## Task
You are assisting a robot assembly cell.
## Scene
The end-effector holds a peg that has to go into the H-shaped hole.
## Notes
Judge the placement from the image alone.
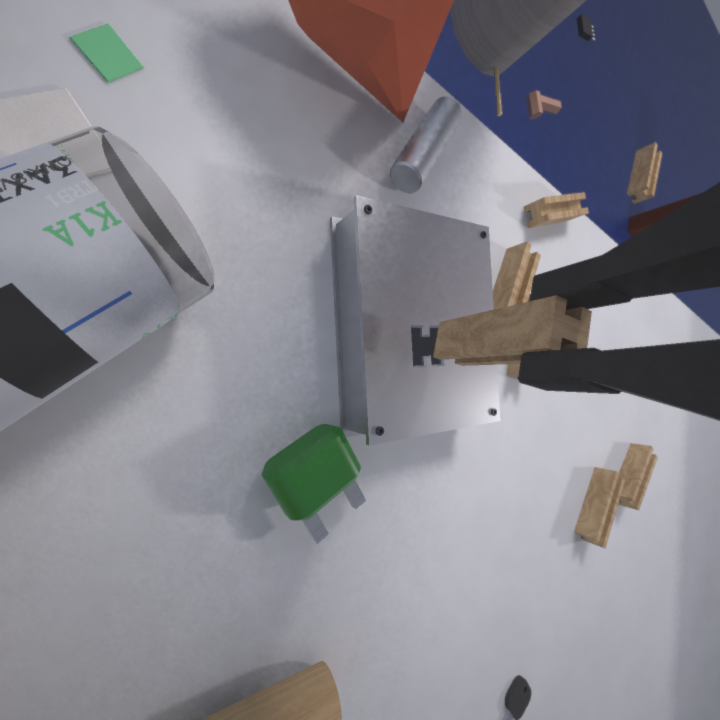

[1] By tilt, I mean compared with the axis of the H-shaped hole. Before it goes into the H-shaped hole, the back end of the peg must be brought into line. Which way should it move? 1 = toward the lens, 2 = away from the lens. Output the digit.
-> 2
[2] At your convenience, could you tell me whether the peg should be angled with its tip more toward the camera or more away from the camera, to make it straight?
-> Toward
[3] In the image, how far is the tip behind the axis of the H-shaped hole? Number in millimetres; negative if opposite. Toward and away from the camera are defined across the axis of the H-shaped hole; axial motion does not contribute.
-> -0.2
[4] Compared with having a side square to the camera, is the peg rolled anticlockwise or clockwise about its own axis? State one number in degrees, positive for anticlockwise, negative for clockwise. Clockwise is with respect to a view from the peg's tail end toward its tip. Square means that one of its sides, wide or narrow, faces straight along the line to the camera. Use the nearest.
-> -21
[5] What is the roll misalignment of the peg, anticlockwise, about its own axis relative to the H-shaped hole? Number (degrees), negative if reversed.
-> -16
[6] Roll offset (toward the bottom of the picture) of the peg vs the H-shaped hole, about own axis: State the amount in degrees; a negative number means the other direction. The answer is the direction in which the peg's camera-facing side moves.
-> -16
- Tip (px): [451, 344]
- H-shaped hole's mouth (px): [427, 346]
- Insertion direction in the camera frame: [-0.51, 0.04, 0.86]
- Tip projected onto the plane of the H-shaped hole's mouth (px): [427, 346]
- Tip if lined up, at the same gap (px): [451, 343]
